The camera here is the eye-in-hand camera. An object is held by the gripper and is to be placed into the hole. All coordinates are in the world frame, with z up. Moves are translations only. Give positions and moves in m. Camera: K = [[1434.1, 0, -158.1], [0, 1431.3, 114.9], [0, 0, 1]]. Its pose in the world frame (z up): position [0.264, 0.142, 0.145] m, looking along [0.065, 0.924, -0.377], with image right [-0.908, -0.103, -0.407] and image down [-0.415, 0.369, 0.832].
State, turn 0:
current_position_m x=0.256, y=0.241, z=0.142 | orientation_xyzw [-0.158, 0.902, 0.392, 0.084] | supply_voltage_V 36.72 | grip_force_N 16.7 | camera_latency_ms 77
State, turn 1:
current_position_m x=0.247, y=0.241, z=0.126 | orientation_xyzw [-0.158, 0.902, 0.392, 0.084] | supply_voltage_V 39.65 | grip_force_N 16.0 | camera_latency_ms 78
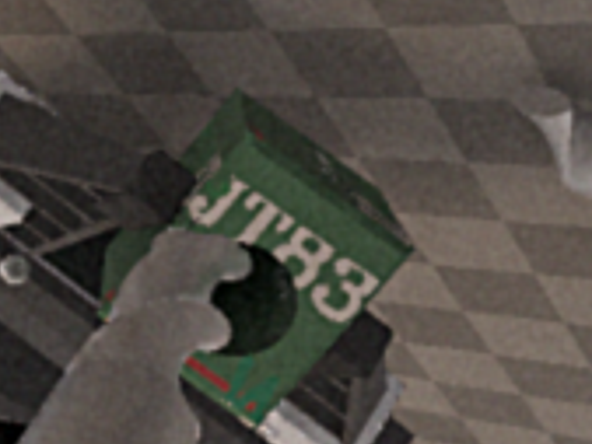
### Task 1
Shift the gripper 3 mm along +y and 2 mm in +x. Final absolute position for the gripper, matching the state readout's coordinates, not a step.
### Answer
x=0.249, y=0.244, z=0.126
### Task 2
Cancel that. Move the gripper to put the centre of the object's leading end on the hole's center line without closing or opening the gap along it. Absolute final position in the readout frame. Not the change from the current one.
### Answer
x=0.239, y=0.245, z=0.131
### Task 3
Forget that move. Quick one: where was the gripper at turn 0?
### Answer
x=0.256, y=0.241, z=0.142
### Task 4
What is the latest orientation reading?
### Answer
[-0.158, 0.902, 0.392, 0.084]
